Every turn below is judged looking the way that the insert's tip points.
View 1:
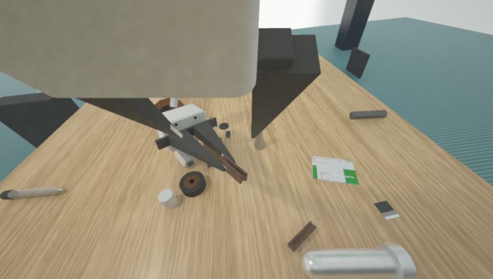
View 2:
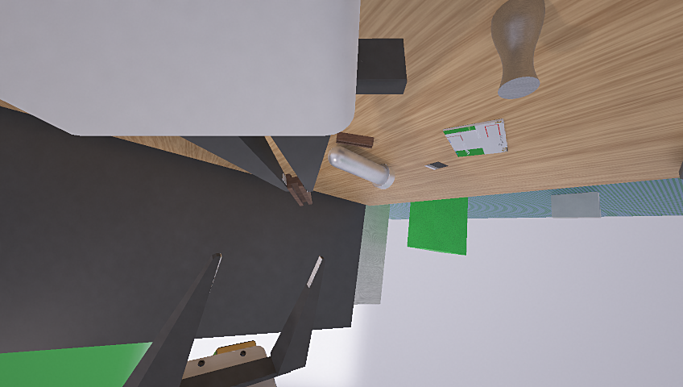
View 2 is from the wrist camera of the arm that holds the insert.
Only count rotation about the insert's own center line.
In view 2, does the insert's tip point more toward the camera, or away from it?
Away
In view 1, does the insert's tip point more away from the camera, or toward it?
Toward
